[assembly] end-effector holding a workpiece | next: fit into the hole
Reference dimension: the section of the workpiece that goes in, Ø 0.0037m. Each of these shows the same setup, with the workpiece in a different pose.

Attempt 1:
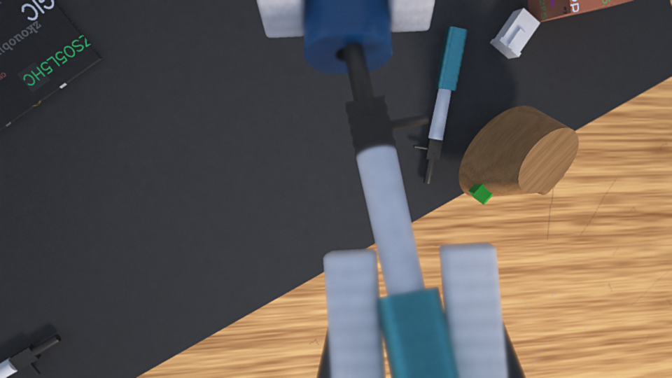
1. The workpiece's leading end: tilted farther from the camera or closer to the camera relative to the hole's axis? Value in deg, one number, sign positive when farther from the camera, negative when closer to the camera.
-3
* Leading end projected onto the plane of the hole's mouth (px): x=353, y=46

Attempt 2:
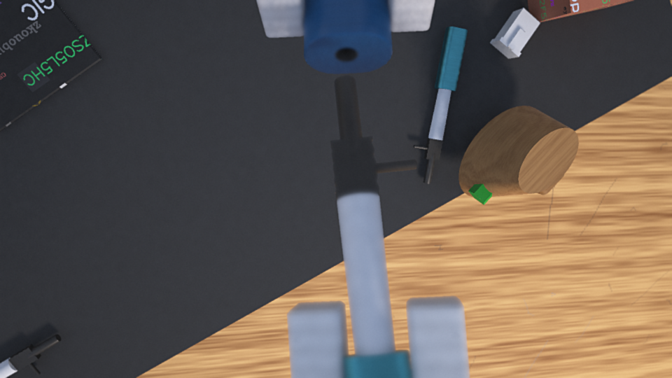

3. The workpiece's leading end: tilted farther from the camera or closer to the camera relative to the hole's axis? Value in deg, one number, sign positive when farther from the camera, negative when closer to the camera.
-5
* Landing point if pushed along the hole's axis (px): x=343, y=39

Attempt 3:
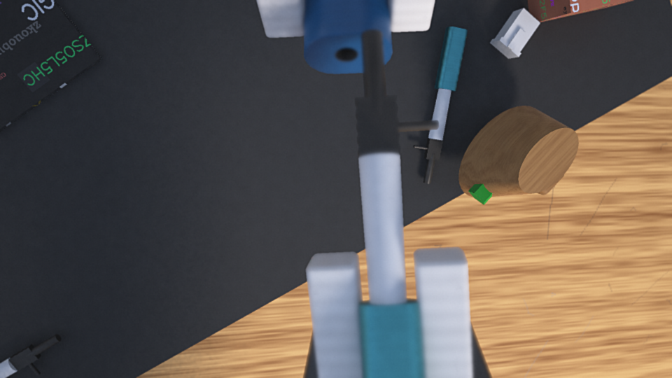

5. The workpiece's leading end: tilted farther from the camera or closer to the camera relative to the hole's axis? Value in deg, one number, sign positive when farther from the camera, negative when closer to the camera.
-15
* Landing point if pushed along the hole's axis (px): x=371, y=24

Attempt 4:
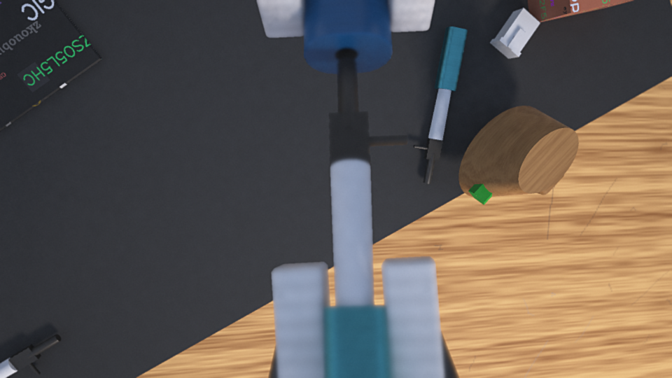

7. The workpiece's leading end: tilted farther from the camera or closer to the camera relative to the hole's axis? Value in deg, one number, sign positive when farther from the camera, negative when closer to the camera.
0
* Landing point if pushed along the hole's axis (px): x=346, y=54

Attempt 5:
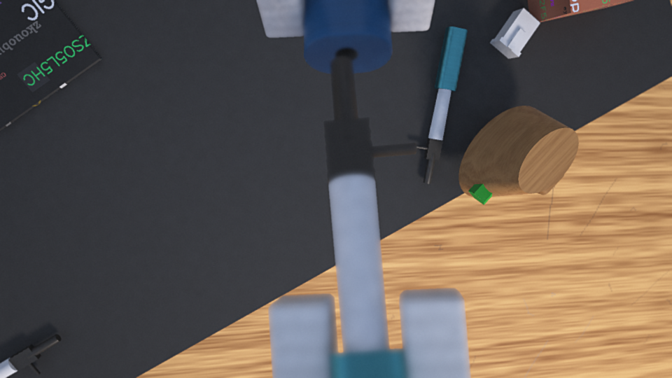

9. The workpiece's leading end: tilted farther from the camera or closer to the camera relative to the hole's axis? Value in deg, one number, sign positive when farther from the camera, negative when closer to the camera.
0
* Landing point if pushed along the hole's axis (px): x=340, y=20

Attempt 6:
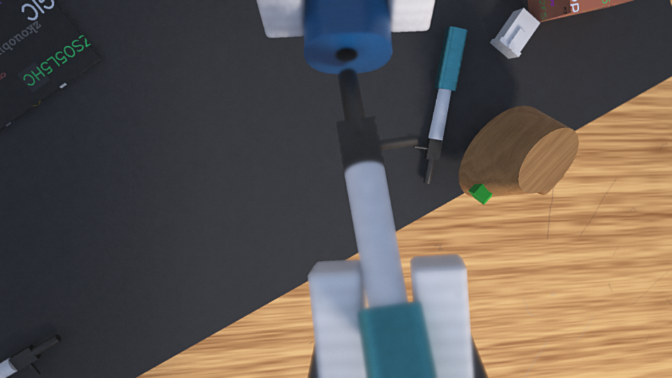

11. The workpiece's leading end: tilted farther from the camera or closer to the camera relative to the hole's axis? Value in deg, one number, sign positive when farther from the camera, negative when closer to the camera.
6
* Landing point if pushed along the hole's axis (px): x=346, y=61
